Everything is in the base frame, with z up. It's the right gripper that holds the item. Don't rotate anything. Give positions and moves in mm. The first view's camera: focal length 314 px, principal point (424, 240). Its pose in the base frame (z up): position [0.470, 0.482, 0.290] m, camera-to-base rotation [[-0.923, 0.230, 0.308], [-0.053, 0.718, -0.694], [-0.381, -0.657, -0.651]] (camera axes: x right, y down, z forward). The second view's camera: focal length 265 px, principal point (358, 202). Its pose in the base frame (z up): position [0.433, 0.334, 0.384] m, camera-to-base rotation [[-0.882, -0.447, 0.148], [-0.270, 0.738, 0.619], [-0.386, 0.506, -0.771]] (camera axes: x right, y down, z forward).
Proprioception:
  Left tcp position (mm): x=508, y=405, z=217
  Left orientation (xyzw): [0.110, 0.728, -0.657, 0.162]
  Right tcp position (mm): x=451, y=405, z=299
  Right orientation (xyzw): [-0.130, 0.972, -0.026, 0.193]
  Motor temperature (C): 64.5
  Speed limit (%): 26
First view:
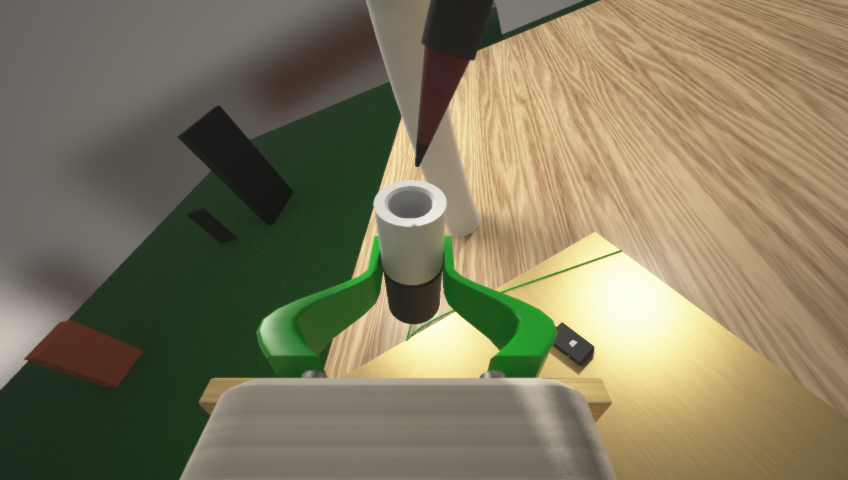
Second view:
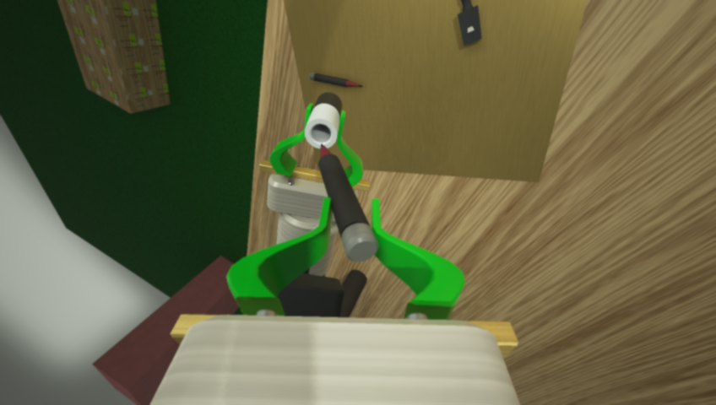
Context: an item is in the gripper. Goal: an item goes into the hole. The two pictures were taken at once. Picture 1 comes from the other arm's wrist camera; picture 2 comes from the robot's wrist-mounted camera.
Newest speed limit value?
26%

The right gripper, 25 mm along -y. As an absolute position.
x=451, y=380, z=299
